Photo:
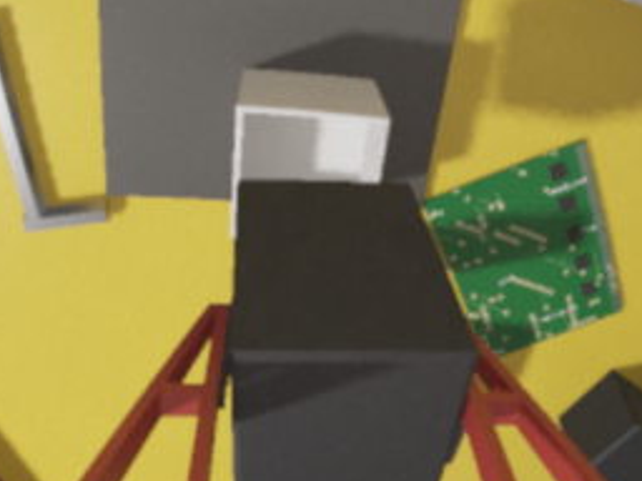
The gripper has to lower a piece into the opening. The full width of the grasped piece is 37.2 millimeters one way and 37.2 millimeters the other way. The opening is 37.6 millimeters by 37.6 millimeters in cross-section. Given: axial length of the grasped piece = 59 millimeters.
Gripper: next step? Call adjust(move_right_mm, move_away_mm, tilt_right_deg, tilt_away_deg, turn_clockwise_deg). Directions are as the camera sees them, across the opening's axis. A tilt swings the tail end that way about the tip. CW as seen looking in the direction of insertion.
adjust(-1.3, 0.3, -2, 0, 3)
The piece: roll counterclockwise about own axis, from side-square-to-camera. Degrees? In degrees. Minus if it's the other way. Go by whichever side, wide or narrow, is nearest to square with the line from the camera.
-11.0
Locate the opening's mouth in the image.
[307, 179]
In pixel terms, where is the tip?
[318, 251]
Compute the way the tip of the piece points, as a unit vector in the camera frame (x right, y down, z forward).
[-0.01, -0.68, 0.73]
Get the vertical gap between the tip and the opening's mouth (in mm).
39 mm
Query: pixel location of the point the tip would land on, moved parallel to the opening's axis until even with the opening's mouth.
[311, 178]
